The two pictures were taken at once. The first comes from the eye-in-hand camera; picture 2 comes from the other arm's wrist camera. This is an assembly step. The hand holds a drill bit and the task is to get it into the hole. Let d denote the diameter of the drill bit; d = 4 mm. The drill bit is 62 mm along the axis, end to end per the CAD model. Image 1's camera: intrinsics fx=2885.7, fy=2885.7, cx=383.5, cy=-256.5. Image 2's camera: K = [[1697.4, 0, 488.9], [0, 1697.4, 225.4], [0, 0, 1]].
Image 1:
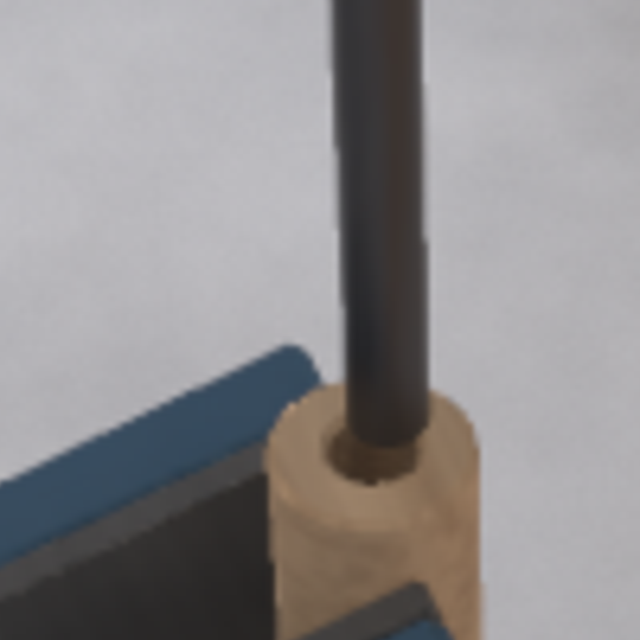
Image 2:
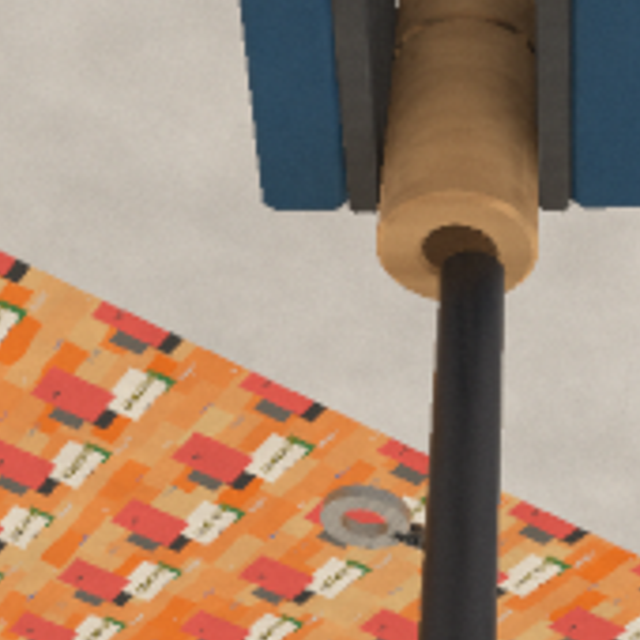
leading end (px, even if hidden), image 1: (388, 423)
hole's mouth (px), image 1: (372, 445)
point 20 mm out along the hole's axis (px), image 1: (357, 109)
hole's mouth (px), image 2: (457, 253)
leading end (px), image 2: (472, 267)
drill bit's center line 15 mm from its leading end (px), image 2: (464, 468)
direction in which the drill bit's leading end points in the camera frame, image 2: [0.02, -0.72, 0.69]
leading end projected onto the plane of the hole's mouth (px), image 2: (472, 266)
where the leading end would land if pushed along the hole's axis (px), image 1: (388, 425)
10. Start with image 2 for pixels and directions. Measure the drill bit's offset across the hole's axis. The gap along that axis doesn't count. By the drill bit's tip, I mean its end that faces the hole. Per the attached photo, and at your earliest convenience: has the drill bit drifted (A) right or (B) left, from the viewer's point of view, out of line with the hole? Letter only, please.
A
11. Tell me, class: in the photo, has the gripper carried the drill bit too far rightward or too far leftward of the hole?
It has carried it too far rightward.
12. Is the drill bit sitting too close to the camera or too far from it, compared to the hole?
Too far
